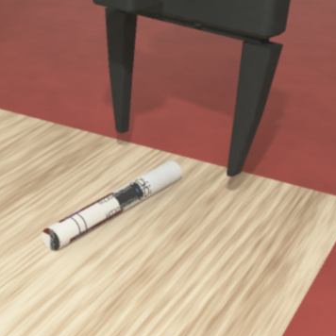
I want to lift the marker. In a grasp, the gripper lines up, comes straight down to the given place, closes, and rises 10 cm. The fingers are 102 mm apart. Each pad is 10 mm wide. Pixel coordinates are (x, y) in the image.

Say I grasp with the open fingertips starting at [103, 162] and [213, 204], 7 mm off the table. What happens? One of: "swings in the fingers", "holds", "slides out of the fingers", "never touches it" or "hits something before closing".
holds
